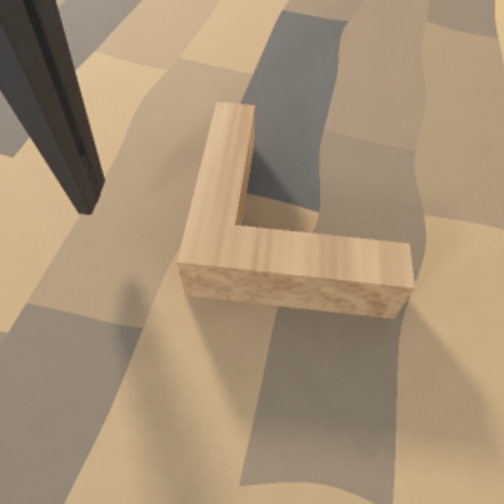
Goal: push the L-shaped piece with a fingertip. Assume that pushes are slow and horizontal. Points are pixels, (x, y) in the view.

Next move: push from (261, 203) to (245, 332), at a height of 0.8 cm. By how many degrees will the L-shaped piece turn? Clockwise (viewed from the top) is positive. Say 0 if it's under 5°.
0
